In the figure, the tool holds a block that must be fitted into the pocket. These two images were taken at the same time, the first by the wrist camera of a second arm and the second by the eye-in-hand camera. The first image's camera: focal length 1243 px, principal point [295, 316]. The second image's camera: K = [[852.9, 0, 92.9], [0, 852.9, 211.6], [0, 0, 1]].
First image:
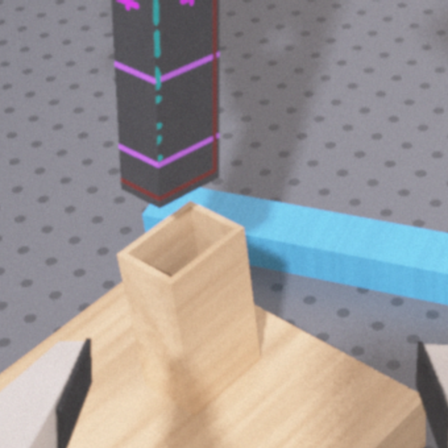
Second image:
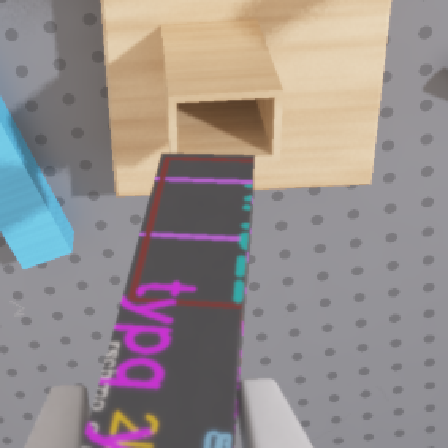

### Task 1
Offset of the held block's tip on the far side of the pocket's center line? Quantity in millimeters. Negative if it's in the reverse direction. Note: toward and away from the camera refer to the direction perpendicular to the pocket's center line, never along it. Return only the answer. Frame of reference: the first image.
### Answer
6.2

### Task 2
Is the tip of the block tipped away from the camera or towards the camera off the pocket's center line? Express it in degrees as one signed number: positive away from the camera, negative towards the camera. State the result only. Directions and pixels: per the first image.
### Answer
-6

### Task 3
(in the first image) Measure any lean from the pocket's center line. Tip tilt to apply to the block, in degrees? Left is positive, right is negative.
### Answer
-7°
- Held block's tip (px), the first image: [170, 184]
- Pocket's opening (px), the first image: [180, 240]
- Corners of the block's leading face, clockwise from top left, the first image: [124, 190], [181, 162], [216, 179], [159, 208]
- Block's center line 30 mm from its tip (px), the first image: [167, 36]
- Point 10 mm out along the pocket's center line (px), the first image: [173, 199]
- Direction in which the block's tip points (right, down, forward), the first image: [-0.04, 0.81, 0.59]
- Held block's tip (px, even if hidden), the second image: [208, 178]
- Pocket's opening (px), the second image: [225, 129]
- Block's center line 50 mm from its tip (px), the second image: [174, 375]
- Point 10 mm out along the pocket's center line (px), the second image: [230, 156]
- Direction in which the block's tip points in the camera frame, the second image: [0.20, -0.54, 0.82]
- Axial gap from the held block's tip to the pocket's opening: 8.9 mm
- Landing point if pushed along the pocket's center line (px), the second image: [204, 153]
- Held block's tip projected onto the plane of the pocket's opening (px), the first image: [177, 221]
